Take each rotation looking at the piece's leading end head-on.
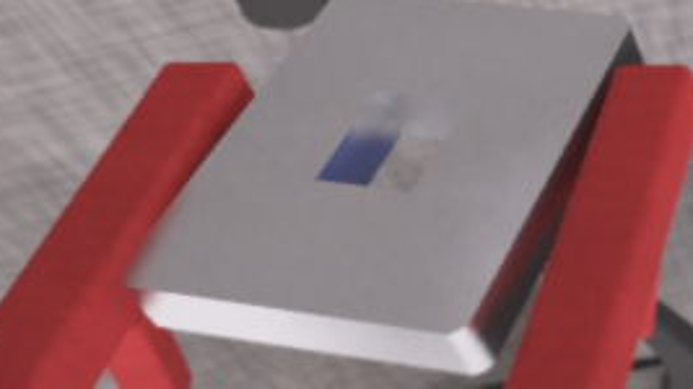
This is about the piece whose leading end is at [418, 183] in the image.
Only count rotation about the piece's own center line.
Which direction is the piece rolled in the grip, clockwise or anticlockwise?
Anticlockwise
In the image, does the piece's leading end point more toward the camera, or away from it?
Away
